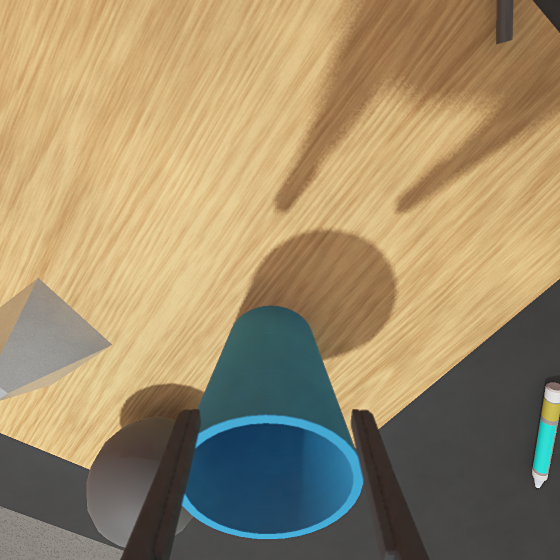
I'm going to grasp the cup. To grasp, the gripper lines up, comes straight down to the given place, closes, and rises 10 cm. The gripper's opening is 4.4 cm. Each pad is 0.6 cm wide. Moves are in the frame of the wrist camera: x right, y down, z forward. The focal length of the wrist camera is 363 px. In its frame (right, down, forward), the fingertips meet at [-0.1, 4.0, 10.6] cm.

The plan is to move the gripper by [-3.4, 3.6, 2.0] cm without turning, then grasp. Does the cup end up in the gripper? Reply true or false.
false

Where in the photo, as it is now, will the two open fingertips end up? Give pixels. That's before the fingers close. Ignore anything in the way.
[115, 496] and [241, 496]

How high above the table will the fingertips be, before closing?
9.0 cm

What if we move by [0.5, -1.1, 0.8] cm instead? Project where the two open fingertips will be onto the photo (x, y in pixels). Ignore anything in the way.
[221, 370] and [361, 370]

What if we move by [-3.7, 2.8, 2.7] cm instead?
[115, 463] and [235, 463]

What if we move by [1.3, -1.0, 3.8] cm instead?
[254, 355] and [365, 355]

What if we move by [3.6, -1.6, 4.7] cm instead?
[310, 335] and [414, 335]

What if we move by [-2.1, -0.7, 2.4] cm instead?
[157, 372] and [280, 372]

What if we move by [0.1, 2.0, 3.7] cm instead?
[223, 430] and [334, 430]

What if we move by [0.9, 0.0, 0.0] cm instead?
[230, 415] and [380, 415]

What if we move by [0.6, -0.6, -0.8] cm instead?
[215, 405] and [378, 405]
